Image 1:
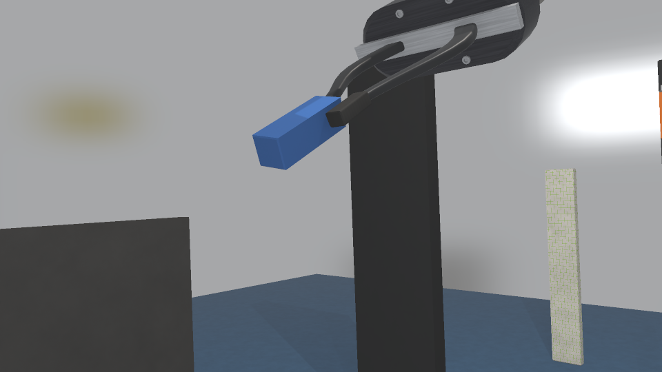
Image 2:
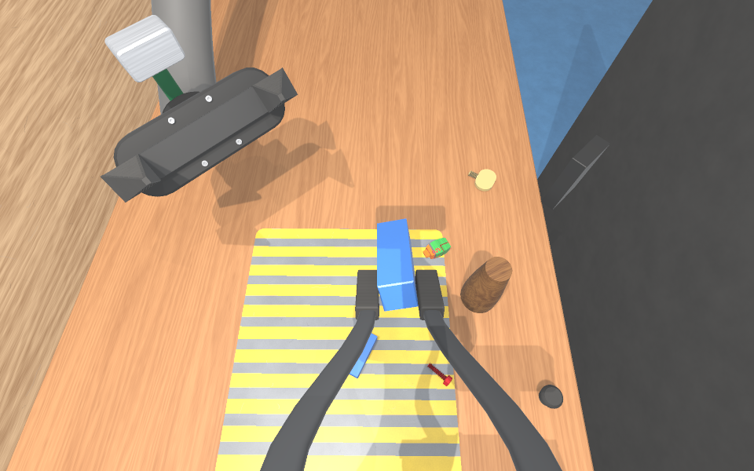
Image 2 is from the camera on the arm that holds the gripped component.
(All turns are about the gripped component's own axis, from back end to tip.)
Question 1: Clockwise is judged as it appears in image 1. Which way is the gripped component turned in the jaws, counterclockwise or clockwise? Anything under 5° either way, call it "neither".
Clockwise

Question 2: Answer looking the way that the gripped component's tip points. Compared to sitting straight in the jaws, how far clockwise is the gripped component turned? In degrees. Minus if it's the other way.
-12

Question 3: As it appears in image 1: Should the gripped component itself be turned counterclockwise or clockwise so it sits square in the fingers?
Counterclockwise

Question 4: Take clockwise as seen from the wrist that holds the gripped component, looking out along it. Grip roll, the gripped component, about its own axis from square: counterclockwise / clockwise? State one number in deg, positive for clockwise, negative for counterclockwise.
-12
